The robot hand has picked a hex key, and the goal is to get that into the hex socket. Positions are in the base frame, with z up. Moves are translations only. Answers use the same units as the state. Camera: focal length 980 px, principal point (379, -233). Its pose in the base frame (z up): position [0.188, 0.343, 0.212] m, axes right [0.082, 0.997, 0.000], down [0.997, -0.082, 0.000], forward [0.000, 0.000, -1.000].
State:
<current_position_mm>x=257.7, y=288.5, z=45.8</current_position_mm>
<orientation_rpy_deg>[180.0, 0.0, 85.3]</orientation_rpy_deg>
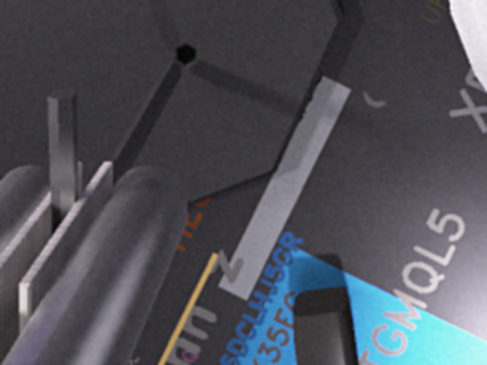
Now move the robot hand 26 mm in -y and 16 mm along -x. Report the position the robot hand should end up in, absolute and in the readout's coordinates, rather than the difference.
x=241.7, y=262.5, z=45.8
